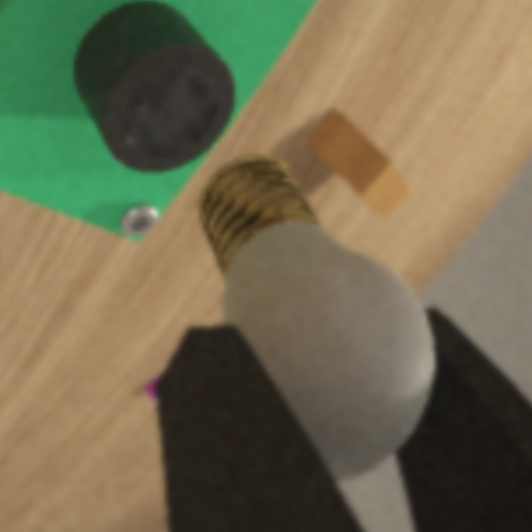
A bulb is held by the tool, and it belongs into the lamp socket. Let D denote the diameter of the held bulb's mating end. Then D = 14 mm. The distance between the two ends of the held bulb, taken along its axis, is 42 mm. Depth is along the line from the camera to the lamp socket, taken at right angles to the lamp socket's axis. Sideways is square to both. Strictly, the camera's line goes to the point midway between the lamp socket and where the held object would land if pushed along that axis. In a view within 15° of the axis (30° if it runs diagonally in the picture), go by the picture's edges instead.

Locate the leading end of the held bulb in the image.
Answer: (244, 195)
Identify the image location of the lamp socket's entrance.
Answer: (172, 113)
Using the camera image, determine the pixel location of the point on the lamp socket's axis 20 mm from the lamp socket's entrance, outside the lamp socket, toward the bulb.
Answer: (230, 202)
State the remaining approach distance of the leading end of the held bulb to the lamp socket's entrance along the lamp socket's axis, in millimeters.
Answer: 15.8 mm
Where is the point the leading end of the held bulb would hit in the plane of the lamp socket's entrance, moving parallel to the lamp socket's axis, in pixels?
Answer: (198, 128)
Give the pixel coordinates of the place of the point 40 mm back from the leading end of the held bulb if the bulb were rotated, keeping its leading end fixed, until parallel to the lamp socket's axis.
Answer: (390, 446)
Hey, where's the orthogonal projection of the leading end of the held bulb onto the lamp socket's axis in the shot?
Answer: (217, 181)
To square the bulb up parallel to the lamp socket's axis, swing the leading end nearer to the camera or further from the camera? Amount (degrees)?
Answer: Nearer, 6°
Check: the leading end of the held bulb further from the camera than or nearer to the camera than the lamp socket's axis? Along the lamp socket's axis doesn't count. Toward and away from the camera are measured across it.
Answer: Further
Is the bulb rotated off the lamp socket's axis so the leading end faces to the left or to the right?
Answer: Right
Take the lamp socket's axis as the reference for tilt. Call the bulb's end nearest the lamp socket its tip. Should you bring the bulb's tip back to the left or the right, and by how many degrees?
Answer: The left, 5°
